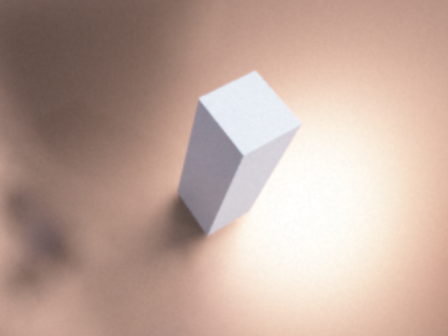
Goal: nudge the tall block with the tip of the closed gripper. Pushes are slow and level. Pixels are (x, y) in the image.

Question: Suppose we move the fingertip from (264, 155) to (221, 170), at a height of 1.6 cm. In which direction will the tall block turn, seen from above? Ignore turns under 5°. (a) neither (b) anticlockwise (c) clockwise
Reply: b
